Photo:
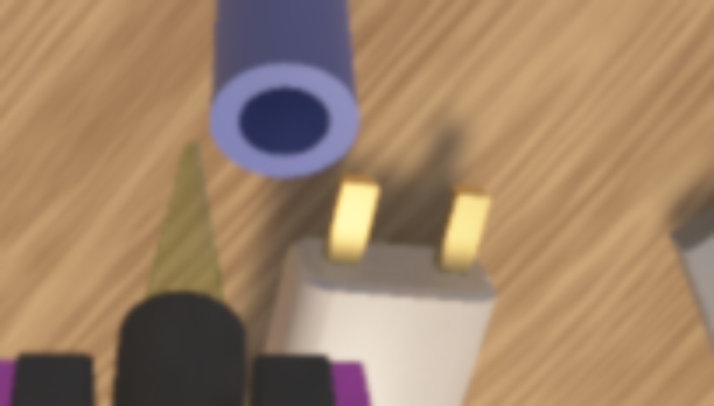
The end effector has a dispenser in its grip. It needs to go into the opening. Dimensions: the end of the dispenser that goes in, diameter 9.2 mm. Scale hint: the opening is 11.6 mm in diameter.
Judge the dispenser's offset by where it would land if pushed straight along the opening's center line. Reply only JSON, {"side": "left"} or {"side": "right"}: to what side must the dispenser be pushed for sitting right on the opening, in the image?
{"side": "right"}
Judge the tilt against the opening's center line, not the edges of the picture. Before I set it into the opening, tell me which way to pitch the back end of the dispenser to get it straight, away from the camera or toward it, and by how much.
Away from the camera by 9°
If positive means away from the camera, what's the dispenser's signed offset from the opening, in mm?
-1.1 mm
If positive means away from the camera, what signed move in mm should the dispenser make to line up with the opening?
+1.1 mm
